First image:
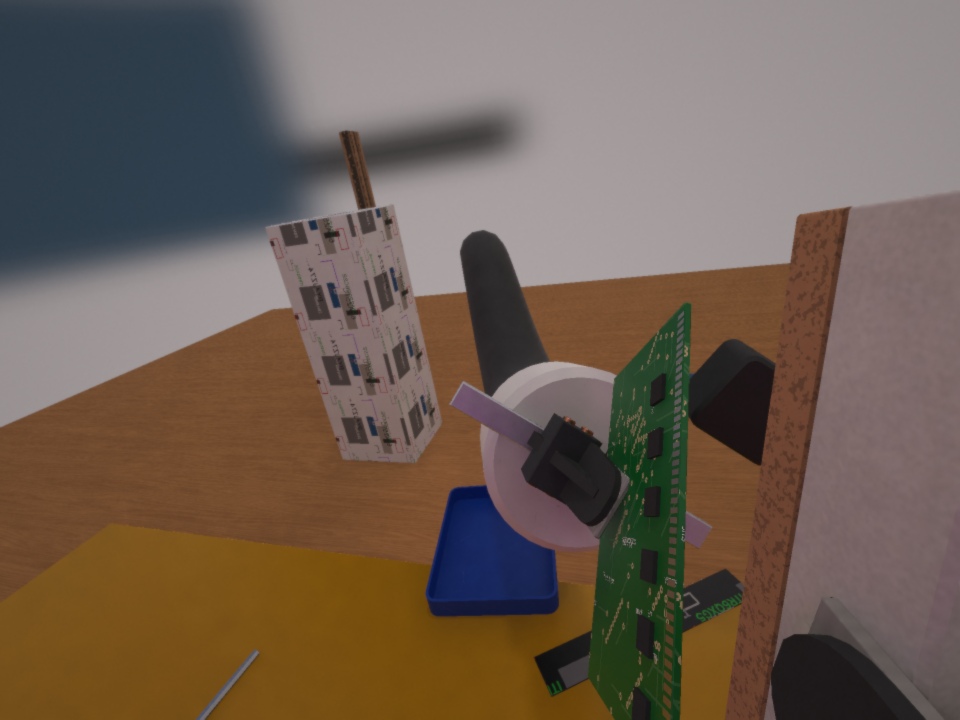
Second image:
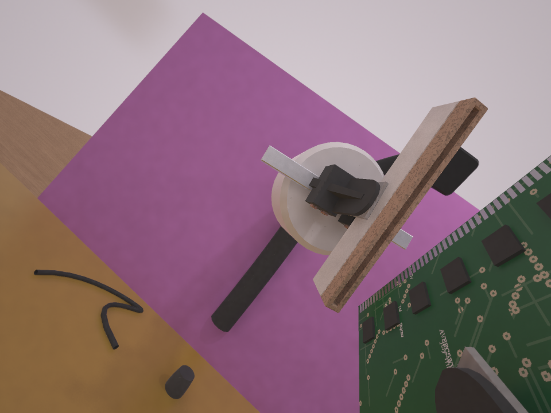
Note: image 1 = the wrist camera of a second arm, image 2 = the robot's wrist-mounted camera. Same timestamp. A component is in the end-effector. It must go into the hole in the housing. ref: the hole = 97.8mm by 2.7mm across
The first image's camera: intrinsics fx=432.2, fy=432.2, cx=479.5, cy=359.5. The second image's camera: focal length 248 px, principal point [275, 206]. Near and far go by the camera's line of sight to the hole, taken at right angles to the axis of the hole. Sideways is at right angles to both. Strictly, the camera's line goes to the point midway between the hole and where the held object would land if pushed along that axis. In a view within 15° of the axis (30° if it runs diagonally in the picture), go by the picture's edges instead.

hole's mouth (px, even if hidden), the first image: [769, 580]
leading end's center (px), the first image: [682, 509]
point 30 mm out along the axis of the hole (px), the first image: [674, 481]
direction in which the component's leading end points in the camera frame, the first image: [-0.01, -0.34, -0.94]
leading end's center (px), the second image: [441, 243]
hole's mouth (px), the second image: [401, 213]
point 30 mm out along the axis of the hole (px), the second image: [460, 239]
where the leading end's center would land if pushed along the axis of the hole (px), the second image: [397, 221]
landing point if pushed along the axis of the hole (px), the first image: [763, 600]

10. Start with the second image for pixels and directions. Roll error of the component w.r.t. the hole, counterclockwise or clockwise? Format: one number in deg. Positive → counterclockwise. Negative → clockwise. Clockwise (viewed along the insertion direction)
11.3

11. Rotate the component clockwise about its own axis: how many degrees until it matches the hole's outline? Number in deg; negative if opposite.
11.3

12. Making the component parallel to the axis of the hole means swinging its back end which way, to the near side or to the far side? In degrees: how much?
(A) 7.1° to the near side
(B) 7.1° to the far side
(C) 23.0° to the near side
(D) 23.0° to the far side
B

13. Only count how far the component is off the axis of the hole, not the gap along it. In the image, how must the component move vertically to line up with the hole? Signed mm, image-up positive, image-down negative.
+3.6 mm

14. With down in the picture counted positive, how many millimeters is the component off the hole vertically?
3.6 mm

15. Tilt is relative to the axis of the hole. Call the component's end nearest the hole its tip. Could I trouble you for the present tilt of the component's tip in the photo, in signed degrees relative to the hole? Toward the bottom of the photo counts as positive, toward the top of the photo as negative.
-31.5°

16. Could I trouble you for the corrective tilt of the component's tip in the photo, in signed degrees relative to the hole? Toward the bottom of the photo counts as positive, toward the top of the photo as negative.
+31.5°

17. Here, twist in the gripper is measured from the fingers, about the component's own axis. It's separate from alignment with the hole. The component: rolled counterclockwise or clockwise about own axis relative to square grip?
clockwise

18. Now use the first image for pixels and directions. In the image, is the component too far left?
Yes

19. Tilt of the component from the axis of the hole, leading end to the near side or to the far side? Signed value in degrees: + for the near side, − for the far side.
26.1

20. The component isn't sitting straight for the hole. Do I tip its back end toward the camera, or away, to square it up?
Toward
